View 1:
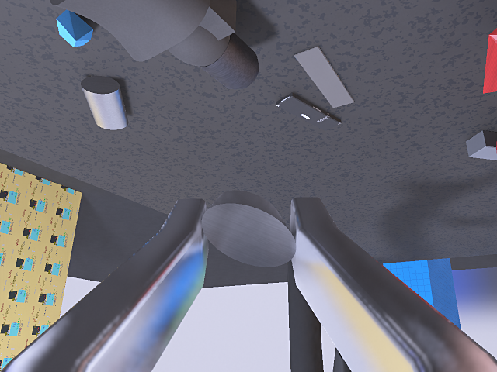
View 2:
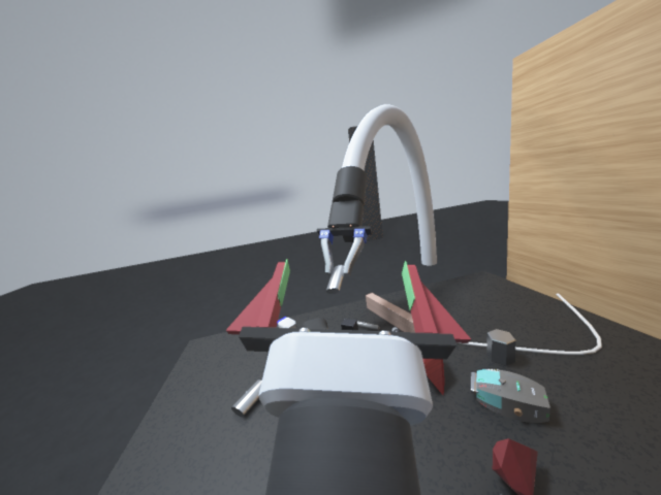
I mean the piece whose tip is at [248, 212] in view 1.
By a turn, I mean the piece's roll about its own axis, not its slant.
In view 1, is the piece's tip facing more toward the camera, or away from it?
away
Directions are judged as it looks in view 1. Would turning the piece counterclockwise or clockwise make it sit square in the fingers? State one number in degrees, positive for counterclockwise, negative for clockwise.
+23
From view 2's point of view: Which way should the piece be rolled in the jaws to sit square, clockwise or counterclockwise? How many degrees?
23° clockwise
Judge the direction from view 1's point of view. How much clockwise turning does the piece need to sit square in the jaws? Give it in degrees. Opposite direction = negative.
-23
